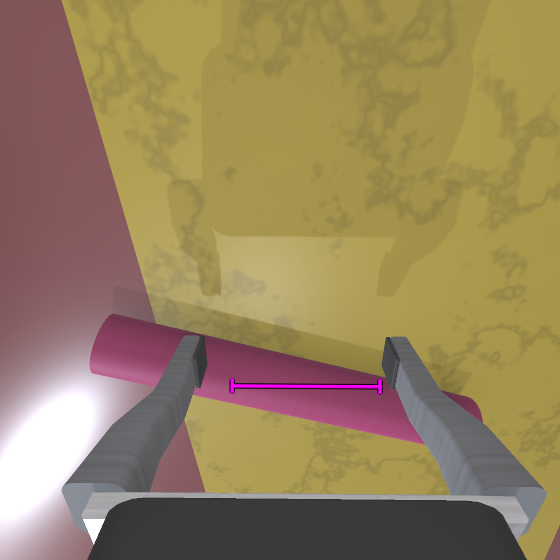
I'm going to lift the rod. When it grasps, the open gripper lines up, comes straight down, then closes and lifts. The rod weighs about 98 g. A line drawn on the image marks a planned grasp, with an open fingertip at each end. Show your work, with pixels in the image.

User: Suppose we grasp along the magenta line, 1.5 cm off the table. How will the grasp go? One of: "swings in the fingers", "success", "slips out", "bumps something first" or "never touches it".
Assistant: Open fingertips: (232, 385) and (380, 386)
Way in: a finger hits the rod at (226, 393).
Answer: bumps something first
